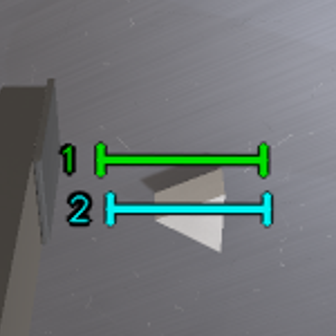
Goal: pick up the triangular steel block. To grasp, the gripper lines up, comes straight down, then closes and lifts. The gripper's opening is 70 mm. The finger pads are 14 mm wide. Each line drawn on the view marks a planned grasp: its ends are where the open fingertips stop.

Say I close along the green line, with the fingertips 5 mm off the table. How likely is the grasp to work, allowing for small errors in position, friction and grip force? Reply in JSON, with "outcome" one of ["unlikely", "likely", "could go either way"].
{"outcome": "unlikely"}
